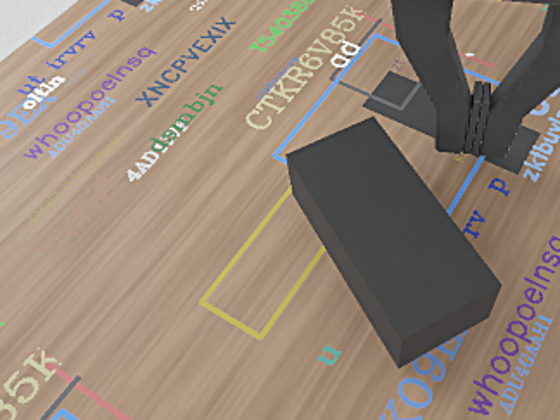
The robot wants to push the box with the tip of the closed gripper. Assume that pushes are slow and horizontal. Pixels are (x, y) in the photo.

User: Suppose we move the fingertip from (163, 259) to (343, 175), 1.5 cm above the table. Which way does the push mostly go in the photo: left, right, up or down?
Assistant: right

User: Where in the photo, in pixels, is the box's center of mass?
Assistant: (385, 234)

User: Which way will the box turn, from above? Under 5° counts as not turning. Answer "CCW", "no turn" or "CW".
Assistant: CW
